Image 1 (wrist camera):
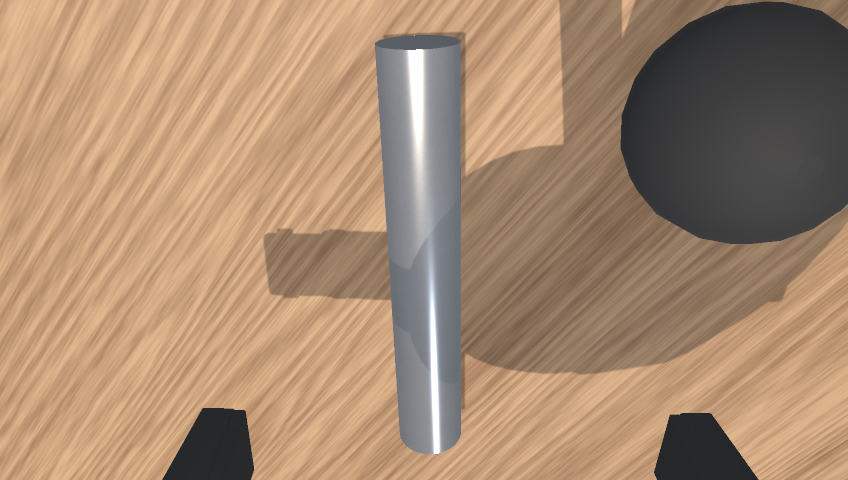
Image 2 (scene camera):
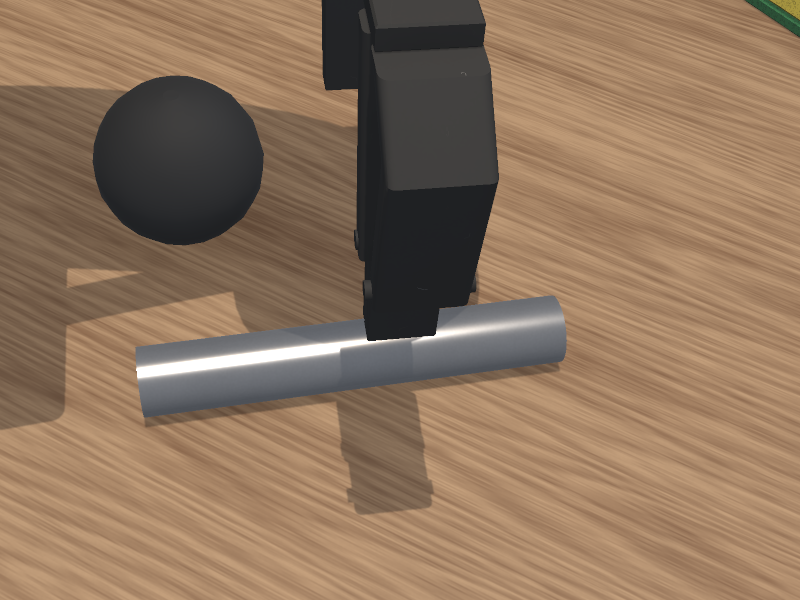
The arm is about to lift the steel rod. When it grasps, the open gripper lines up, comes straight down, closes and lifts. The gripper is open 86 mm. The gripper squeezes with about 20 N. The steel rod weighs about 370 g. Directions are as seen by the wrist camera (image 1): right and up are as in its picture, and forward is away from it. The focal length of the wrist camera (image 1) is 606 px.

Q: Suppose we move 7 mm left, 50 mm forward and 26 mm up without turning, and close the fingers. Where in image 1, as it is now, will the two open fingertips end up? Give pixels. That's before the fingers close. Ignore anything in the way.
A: (276, 293) and (570, 297)

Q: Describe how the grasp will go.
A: It slips out of the fingers as they lift.
